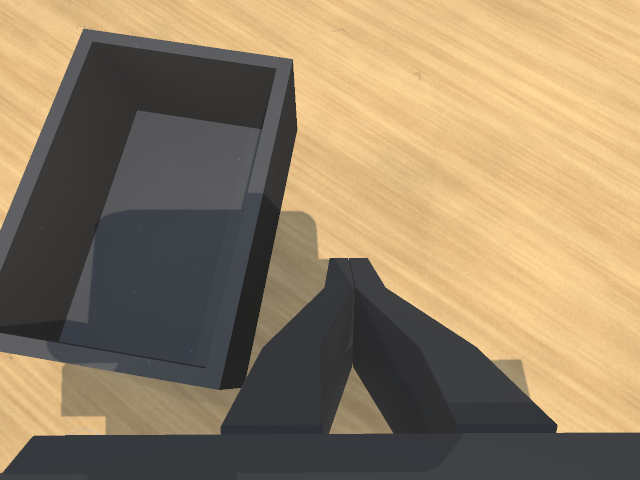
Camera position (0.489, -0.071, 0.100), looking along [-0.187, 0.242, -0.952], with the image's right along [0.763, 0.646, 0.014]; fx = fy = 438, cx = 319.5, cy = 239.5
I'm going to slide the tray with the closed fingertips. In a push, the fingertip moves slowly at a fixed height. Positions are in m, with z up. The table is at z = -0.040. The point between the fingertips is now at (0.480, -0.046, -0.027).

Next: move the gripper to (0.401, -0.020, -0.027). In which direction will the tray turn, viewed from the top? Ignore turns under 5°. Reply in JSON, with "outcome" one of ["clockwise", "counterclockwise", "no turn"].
{"outcome": "counterclockwise"}

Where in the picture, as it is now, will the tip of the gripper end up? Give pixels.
(215, 88)

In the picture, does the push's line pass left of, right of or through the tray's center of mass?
Right of it

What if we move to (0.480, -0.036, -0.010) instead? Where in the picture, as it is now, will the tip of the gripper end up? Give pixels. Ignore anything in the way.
(376, 253)

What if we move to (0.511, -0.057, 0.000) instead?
(431, 401)
